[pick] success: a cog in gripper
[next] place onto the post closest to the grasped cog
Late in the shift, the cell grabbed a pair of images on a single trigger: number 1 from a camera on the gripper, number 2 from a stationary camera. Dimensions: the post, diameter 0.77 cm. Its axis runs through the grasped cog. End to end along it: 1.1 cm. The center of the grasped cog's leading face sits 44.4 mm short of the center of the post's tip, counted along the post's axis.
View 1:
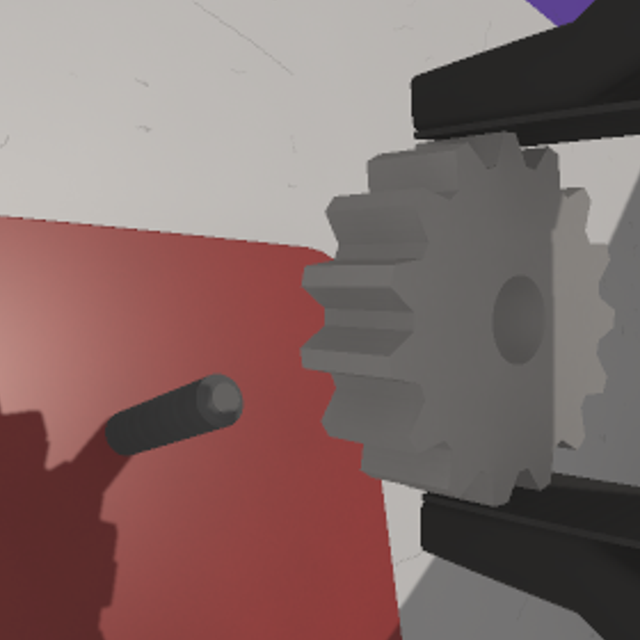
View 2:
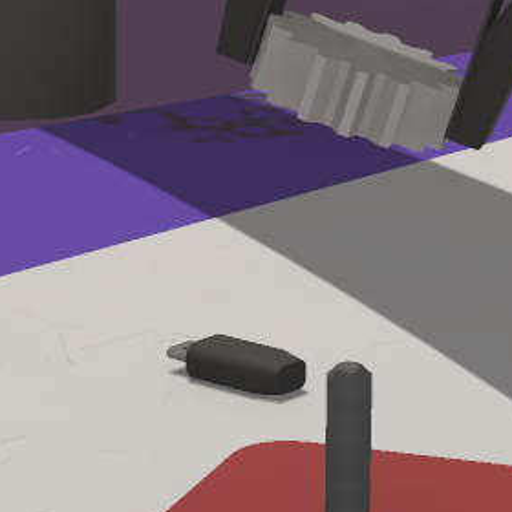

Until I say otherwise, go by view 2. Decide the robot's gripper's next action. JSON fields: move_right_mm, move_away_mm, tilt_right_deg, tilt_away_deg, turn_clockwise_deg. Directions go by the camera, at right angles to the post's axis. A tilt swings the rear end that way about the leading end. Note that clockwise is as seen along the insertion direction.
{"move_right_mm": 0.8, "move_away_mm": 3.3, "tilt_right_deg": -17, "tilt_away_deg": 2, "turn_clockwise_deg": 0}
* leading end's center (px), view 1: x=431, y=316
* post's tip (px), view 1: x=226, y=398
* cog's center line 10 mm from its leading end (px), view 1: x=513, y=319
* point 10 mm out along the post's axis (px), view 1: x=265, y=384
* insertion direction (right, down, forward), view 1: [-0.58, 0.27, 0.77]
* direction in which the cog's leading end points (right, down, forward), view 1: [-0.64, -0.02, 0.77]
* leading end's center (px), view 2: x=348, y=111
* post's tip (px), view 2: x=349, y=365
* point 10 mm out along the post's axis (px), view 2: x=350, y=308
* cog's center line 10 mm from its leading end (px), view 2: x=367, y=54
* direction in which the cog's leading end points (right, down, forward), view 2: [-0.33, 0.90, 0.28]
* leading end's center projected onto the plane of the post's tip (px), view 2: x=344, y=370
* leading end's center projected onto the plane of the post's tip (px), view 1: x=205, y=400
